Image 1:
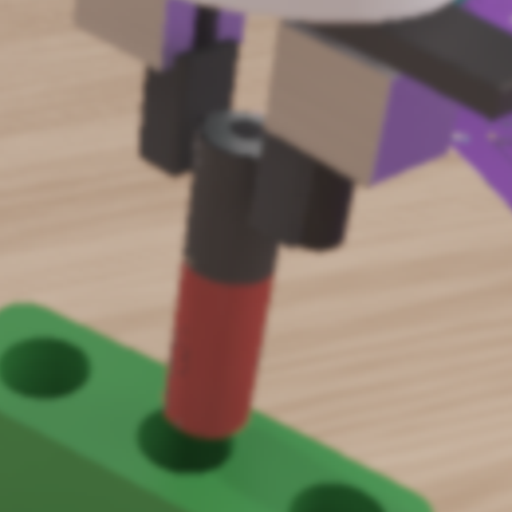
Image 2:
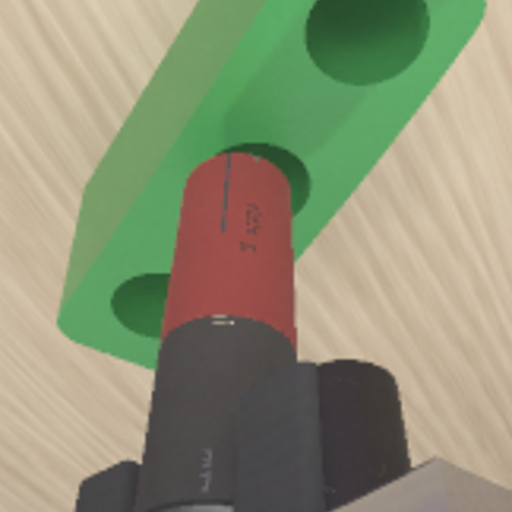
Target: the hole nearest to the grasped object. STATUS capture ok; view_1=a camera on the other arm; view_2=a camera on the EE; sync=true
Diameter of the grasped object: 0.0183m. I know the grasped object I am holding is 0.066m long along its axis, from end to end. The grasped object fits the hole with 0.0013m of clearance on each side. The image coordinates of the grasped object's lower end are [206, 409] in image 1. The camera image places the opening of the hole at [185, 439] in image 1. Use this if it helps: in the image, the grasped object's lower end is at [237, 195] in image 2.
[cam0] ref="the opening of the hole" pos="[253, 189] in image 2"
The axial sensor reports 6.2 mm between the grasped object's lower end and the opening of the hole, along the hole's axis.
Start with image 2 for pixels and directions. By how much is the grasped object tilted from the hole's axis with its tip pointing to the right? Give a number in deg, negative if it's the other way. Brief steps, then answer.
Tip at [237, 195]
50 mm back along its center line: [223, 435]
If it were straight, that would be at [251, 443]
The difference has a component of 27.0 px to the left
At about 8.34 px/mm, that's 27.0 / 8.34 = 3.2 mm
Its rear end leans asin(3.2 / 50) = 4° that way, so its tip points to the right
=> +4
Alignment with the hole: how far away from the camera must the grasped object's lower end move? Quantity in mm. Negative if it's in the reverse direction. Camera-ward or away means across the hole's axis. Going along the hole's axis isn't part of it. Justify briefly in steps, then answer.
Image 2: tip at [237, 195], hole at [253, 189]
Image 1: tip at [206, 409], hole at [185, 439]
Let g be the gap along the axis, d the offset away from image 2's camera, and s the offset to the right in image 2
s ≈ -2.9 mm
In image 2 it looks 0.8 mm out along the axis: 0.63 g + 0.78 d + 0.01 s = 0.8
In image 1 it looks 3.6 mm across the axis (right is positive): -1.0 d + 0.08 s = 3.6
Solving: g = 6.1 mm, d = -3.8 mm
=> +3.8
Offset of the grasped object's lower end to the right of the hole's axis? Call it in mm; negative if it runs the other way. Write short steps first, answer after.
Tip at [237, 195], hole at [253, 189]
Gap along the axis ≈ 6.2 mm
Pushed straight in, it lands at [236, 173]
Its miss has a component of 16.5 px to the left
Scale that way ≈ 5.6 px/mm
Offset = 16.5 / 5.6 = 2.9 mm
=> -2.9
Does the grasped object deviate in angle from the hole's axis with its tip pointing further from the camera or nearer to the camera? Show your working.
If it were straight, the grasped object would be seen about 39° from end-on
It's seen about 37° from end-on
Its rear end leans 39 - 37 = 2° nearer to the camera, so its tip points further from the camera
=> further
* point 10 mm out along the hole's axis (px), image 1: [189, 404]
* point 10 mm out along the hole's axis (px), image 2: [256, 225]
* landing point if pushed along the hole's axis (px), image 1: [203, 430]
